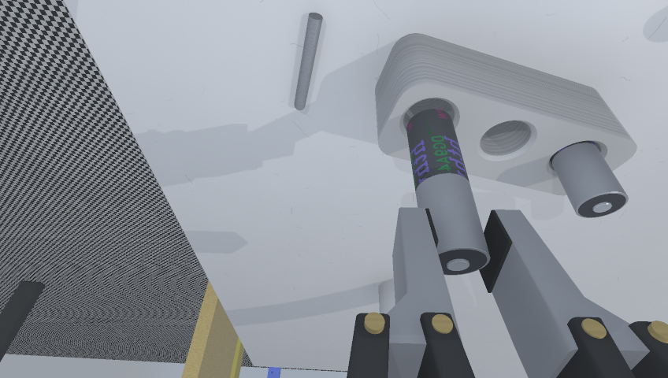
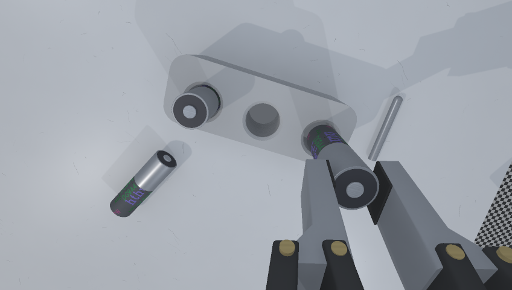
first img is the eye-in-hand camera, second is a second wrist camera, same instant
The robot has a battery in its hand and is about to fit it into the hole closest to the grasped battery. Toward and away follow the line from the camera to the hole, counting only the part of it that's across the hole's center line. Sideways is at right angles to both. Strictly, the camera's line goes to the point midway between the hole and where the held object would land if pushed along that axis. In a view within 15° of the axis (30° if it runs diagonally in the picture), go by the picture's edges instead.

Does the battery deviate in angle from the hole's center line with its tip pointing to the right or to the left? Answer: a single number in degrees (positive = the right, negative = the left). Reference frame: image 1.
0
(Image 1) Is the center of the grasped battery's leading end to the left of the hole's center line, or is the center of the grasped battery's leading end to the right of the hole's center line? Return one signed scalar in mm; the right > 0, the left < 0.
0
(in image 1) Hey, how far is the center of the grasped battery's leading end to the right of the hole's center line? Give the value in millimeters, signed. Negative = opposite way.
0
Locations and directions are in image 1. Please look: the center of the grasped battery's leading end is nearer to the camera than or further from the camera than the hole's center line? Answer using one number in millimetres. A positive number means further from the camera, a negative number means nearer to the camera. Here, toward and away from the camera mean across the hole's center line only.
0
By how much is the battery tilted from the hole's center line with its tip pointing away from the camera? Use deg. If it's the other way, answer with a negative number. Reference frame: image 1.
0
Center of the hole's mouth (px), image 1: (429, 121)
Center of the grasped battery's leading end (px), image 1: (429, 126)
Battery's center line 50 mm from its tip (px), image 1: (447, 214)
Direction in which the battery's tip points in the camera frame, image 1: [0.03, -0.79, 0.62]
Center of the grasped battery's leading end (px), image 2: (322, 139)
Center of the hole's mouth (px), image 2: (320, 139)
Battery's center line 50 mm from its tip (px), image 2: (341, 169)
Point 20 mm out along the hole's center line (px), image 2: (327, 148)
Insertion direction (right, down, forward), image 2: [0.03, -0.33, 0.94]
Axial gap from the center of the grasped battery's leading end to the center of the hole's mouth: 2 mm
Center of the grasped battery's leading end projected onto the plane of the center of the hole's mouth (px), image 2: (321, 138)
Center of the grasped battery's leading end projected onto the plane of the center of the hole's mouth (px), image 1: (428, 122)
